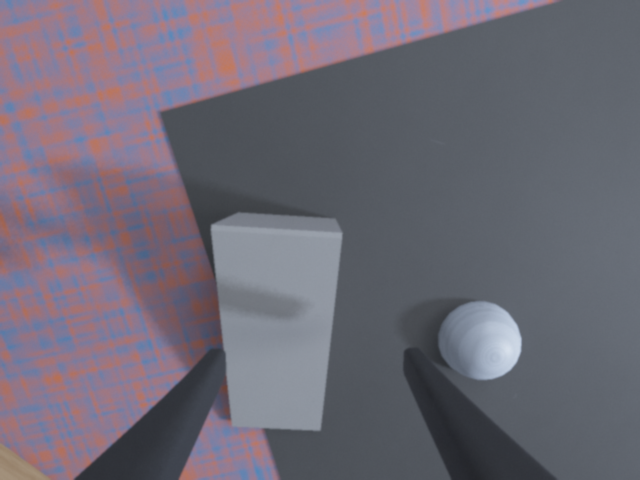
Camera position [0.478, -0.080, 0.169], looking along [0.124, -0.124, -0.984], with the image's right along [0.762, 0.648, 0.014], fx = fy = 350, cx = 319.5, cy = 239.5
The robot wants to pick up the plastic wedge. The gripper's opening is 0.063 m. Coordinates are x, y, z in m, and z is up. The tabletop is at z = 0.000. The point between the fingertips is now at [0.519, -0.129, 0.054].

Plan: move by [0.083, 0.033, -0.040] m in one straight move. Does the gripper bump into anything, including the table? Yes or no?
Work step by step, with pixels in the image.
Path of the gripper's tip: [315, 361] to [489, 371]
Height above the table: 0.054 m to 0.013 m
Nothing is in the way.
Answer: No

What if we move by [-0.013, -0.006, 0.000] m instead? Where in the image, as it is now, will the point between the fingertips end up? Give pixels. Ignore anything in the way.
[274, 350]

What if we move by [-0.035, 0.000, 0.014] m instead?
[227, 317]

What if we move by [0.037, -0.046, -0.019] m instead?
[312, 463]

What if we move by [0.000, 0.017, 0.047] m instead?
[364, 419]

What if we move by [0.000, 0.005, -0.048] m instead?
[321, 302]

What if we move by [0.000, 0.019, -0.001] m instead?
[350, 320]
